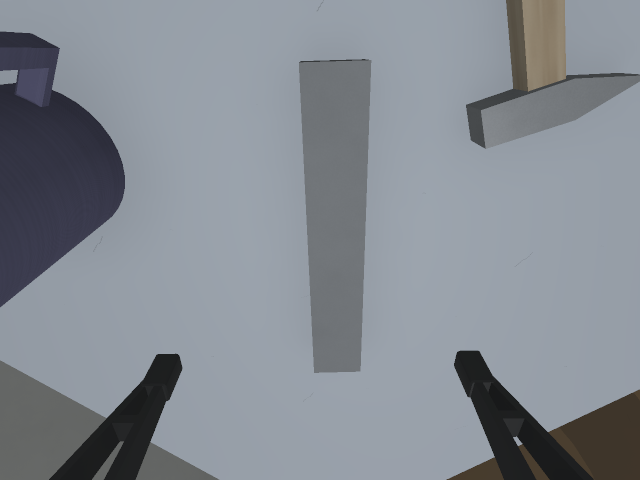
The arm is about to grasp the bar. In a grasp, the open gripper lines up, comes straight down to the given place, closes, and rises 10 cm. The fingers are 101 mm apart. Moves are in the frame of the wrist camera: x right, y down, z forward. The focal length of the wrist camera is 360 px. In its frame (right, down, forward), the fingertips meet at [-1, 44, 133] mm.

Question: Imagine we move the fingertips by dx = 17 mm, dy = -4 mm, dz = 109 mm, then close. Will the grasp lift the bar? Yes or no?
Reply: Yes

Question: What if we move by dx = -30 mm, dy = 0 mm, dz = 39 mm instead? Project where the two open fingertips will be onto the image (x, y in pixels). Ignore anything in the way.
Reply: [150, 333] and [362, 331]

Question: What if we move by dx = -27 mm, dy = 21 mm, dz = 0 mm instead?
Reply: [107, 417] and [381, 413]

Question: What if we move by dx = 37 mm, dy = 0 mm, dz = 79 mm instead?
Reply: [295, 316] and [467, 314]

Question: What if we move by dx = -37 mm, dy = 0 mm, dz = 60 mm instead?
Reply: [155, 323] and [344, 321]
